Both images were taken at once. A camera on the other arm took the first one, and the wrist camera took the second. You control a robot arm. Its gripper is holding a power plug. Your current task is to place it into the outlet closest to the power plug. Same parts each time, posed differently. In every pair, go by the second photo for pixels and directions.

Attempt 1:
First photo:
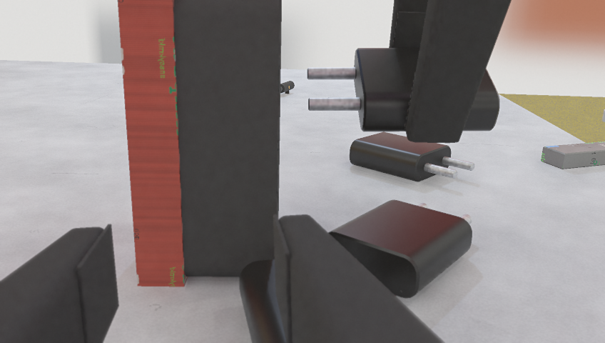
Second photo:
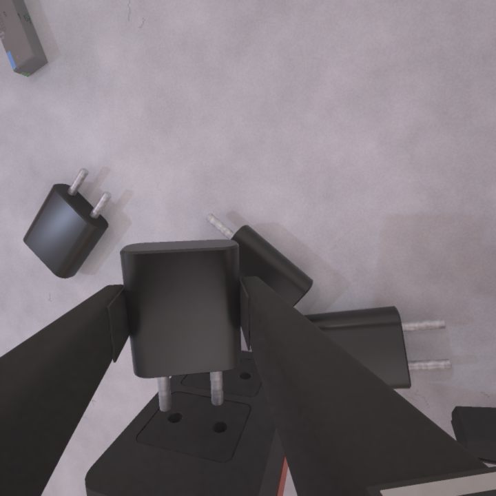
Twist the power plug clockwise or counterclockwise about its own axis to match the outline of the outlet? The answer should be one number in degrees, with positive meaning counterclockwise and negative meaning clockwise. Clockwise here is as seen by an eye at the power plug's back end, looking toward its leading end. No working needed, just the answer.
-24.5

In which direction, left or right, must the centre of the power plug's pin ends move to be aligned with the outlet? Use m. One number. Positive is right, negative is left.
0.001

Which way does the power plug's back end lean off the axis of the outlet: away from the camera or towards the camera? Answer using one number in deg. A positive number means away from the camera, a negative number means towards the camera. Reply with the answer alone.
-1.9

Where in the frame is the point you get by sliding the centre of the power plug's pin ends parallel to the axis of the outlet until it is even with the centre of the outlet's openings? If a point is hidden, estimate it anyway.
(193, 427)

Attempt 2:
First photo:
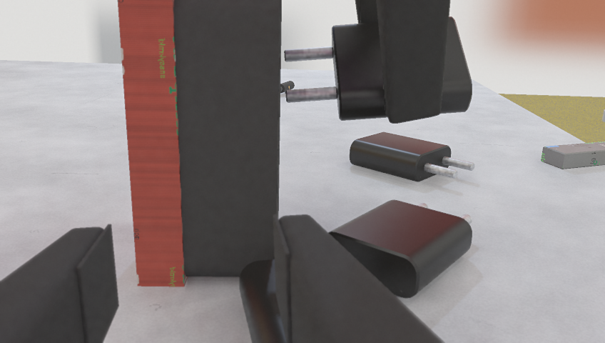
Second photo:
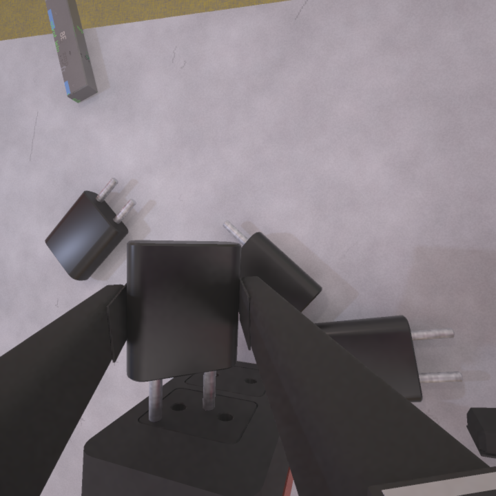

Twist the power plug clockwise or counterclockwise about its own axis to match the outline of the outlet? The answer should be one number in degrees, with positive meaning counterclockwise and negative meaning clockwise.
-40.1

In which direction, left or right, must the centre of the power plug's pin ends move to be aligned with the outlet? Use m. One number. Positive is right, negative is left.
0.007

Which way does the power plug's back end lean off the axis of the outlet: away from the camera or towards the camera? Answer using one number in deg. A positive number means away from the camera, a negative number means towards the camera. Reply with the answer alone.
-5.8

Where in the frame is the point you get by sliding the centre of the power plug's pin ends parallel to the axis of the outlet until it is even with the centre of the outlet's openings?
(182, 418)

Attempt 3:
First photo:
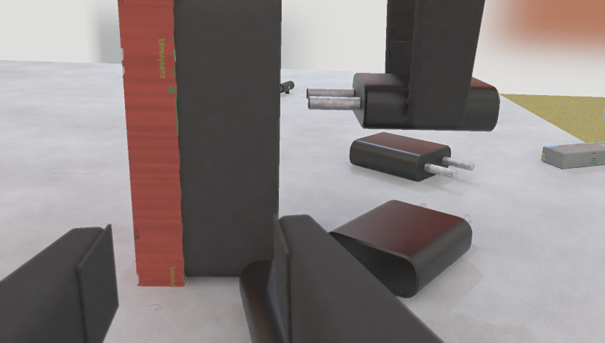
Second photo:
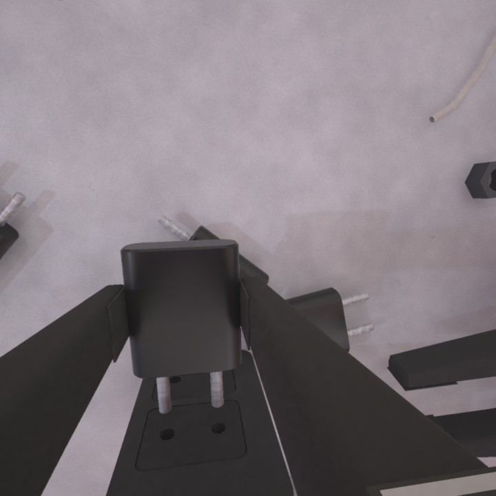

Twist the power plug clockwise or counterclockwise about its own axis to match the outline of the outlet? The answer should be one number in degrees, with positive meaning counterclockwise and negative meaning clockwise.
0.0

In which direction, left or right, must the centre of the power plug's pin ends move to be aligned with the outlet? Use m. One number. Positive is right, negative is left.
0.000

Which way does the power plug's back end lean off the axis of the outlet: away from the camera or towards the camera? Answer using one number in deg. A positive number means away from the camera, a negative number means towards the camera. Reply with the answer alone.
0.0

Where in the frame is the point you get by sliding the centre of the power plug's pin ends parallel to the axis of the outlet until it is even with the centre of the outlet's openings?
(193, 430)

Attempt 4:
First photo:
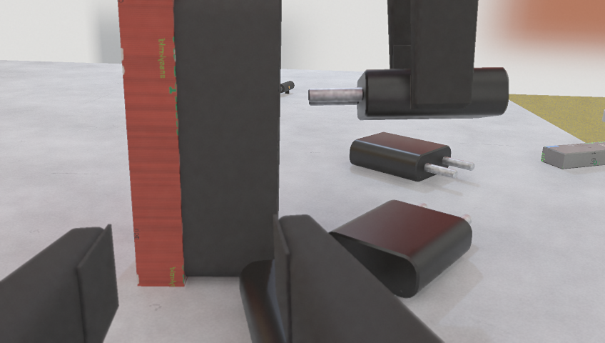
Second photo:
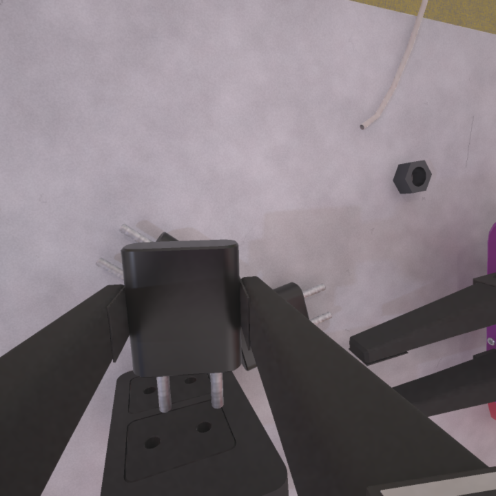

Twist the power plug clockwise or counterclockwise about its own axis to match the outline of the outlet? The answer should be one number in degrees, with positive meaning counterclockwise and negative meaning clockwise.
14.2

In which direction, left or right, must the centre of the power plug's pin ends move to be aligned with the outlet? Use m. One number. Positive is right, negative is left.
-0.006

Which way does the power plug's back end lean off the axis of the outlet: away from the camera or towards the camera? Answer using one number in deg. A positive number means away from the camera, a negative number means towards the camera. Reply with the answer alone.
-2.6

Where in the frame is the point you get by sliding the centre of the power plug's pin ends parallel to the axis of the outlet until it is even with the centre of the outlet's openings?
(194, 431)

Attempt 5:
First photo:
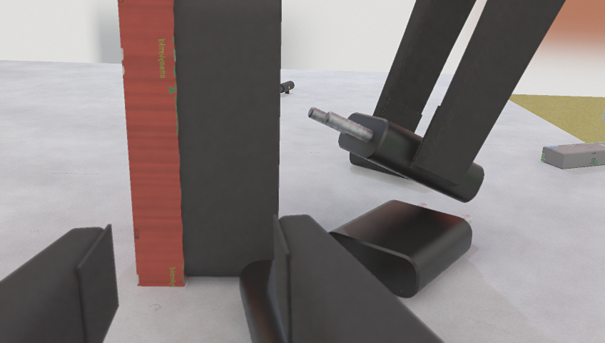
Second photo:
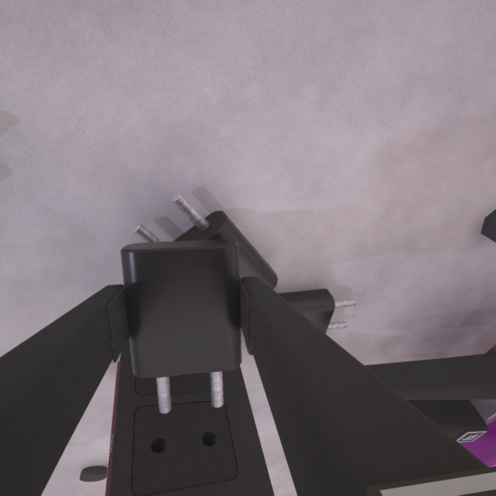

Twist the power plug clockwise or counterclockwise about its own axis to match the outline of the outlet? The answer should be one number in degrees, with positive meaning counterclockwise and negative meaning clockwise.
9.8

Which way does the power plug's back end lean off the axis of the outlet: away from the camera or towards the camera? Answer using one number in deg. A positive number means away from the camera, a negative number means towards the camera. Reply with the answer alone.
18.6

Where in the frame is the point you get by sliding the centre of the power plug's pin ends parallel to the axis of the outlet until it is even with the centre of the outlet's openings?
(184, 426)
